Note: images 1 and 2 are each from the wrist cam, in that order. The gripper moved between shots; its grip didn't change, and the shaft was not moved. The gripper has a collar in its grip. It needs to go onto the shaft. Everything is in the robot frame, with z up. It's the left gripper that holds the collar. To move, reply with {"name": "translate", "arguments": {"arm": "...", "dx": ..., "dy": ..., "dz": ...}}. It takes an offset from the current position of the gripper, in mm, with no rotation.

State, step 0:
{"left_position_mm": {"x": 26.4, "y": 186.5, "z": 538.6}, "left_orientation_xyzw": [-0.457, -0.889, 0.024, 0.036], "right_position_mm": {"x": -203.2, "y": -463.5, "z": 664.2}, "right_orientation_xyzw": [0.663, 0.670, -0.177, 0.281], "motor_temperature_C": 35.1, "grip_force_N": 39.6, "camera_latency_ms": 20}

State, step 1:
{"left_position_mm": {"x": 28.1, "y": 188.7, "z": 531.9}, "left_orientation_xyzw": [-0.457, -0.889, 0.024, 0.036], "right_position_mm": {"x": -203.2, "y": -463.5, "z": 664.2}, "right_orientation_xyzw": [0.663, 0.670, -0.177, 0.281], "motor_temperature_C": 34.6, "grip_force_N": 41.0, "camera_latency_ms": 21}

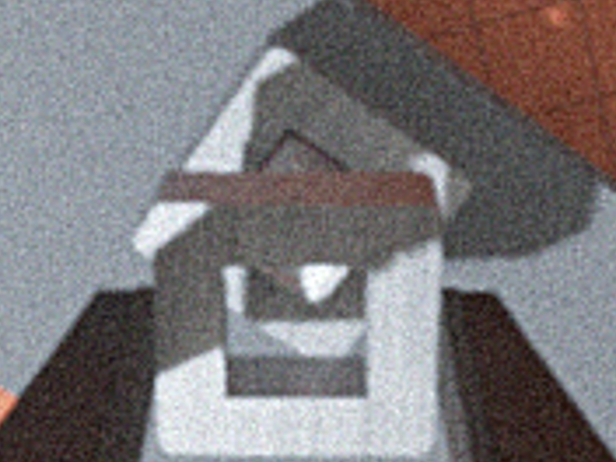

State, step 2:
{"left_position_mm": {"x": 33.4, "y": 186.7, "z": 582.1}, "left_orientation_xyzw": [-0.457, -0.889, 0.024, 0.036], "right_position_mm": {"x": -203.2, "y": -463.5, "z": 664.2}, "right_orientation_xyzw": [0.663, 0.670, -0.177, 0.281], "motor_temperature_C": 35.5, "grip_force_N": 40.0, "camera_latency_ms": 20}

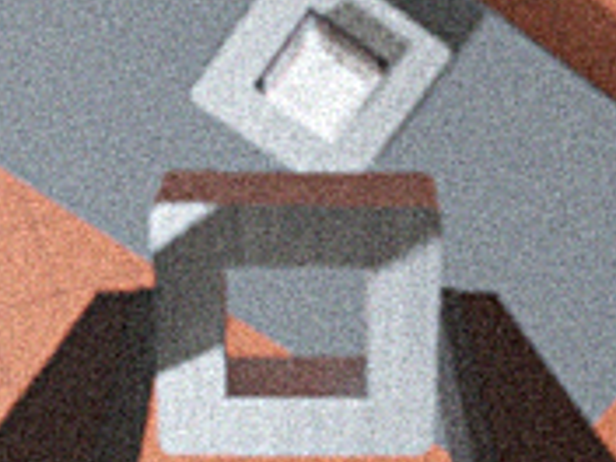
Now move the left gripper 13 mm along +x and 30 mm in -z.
{"name": "translate", "arguments": {"arm": "left", "dx": 13.0, "dy": 0.0, "dz": -30.0}}
